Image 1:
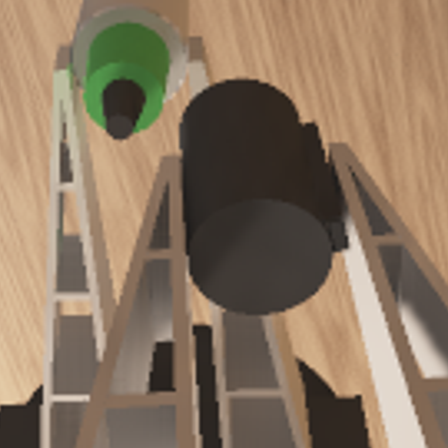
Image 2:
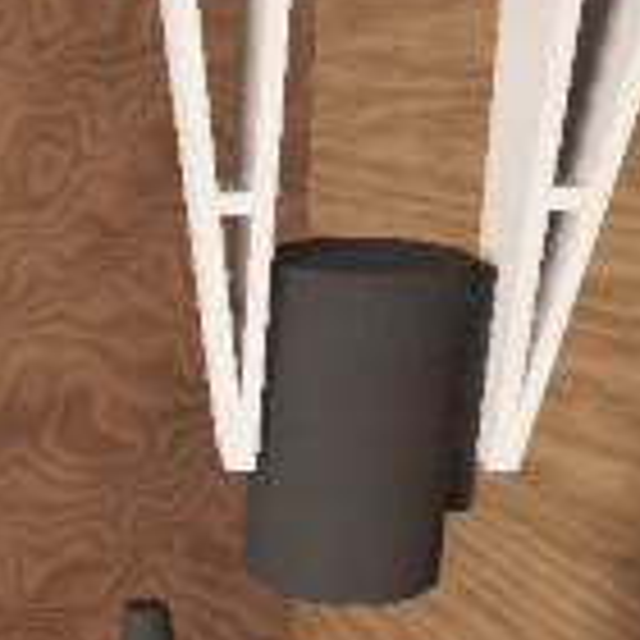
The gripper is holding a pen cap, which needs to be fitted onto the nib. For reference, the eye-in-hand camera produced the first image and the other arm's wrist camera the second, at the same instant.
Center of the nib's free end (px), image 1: (119, 127)
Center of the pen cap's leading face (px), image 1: (239, 130)
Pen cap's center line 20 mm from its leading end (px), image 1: (251, 207)
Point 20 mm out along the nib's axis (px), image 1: (110, 193)
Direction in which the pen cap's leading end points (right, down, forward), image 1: [0.04, -0.42, 0.91]
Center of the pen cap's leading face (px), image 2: (339, 569)
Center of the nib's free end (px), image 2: (146, 605)
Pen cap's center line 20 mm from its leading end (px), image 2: (355, 372)
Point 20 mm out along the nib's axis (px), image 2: (142, 409)
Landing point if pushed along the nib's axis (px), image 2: (338, 598)
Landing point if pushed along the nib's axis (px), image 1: (239, 121)
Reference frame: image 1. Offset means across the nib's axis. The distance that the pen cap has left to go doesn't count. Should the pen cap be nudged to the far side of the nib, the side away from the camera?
Yes
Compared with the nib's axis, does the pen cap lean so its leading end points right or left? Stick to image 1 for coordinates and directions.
Left
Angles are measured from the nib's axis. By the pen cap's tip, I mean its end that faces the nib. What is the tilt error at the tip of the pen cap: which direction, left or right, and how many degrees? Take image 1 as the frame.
Left, 3°
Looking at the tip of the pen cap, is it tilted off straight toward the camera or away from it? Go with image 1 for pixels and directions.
Toward
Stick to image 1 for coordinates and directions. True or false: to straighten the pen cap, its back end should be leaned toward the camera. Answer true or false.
true
